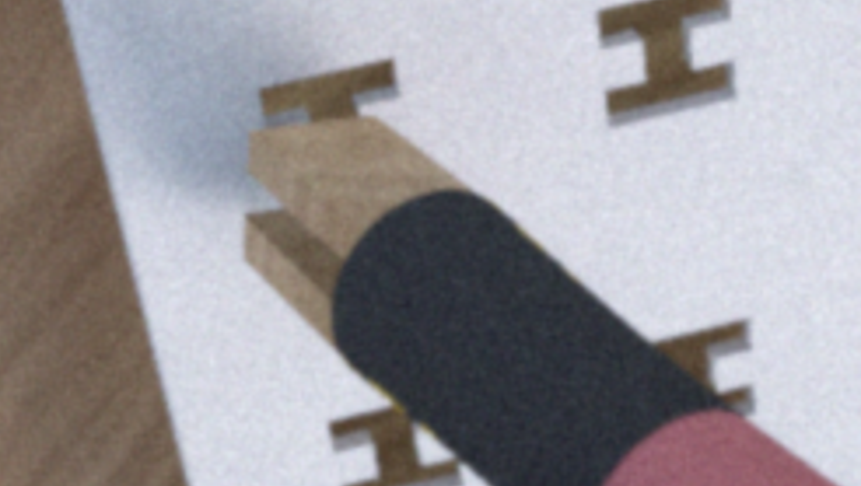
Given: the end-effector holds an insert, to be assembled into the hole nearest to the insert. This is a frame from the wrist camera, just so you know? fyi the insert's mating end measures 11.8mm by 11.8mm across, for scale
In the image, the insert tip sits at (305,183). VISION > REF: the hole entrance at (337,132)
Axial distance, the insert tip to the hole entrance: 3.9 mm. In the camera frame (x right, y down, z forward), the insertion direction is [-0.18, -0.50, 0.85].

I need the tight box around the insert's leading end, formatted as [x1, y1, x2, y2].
[243, 117, 367, 249]
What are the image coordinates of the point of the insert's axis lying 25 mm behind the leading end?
(451,311)
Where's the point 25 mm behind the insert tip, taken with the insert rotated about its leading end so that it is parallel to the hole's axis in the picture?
(362,346)
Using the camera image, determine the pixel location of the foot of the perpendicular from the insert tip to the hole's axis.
(345,154)
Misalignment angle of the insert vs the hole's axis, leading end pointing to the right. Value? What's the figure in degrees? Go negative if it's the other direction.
-16.8
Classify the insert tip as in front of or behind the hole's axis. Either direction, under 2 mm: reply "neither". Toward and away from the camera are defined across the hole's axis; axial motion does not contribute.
neither
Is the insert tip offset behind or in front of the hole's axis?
Behind
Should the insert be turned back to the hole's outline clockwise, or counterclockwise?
counterclockwise
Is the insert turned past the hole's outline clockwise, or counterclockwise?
clockwise
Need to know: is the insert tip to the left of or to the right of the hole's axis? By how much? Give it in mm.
Left, 4 mm
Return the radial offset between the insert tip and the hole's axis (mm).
4 mm
